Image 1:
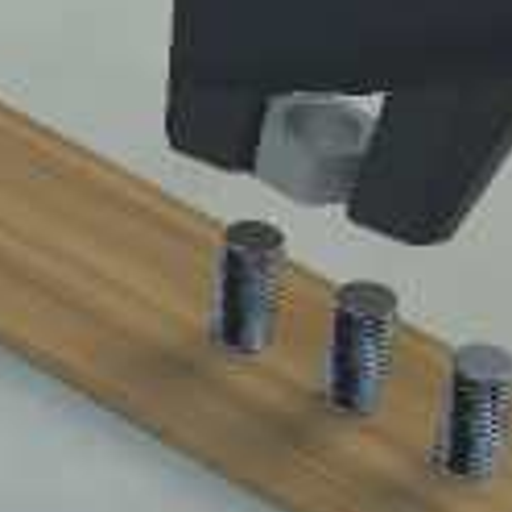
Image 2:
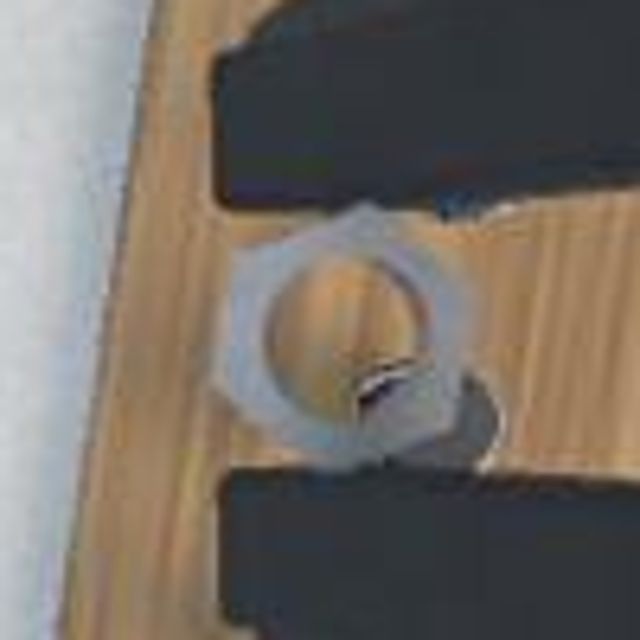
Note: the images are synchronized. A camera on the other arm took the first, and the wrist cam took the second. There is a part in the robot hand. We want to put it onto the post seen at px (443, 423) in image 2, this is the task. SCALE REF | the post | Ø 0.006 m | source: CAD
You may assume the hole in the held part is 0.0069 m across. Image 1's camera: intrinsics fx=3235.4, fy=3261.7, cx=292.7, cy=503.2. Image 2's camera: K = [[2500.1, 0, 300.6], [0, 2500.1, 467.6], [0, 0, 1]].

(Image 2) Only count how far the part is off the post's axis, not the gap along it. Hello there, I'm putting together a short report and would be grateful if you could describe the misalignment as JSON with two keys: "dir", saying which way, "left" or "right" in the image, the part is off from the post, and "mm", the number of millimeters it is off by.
{"dir": "left", "mm": 7.1}

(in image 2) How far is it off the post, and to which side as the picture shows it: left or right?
7.1 mm to the left

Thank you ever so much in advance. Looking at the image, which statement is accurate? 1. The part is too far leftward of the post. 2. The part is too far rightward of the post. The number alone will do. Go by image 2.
1

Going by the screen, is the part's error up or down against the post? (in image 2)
The error is up on the screen.

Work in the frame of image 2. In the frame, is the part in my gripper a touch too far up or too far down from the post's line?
up

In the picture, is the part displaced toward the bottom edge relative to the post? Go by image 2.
No
